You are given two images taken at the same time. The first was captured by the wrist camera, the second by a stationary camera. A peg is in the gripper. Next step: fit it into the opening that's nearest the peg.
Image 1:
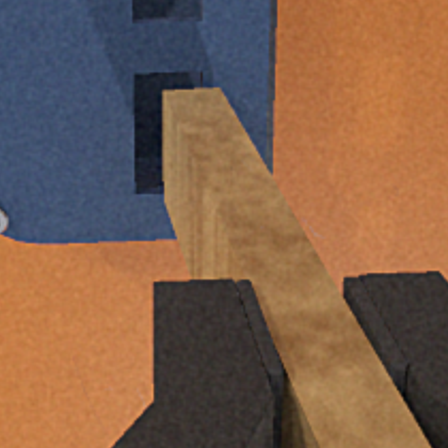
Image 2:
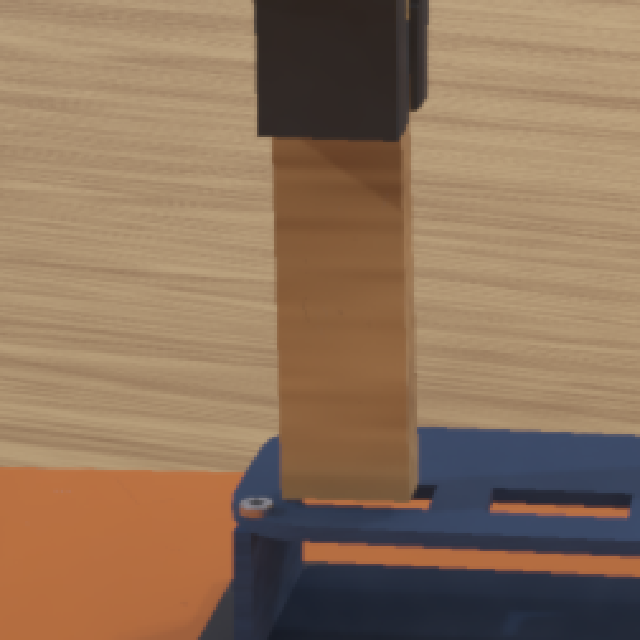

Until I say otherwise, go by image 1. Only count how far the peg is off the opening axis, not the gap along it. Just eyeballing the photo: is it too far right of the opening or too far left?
It's too far right.
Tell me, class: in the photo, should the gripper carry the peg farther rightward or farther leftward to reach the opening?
It should carry it farther leftward.
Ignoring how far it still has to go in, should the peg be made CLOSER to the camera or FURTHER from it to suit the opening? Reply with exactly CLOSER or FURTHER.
CLOSER
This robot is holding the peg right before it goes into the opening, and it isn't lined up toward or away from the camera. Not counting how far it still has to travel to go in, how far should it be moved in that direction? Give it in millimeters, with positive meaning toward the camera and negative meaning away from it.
+2.3 mm
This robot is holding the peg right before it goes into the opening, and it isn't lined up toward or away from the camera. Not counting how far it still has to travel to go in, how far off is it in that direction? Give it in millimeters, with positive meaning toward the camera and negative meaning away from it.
-2.3 mm
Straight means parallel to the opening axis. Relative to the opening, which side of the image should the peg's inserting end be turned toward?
Right
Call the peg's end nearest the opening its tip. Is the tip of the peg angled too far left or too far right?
Too far left
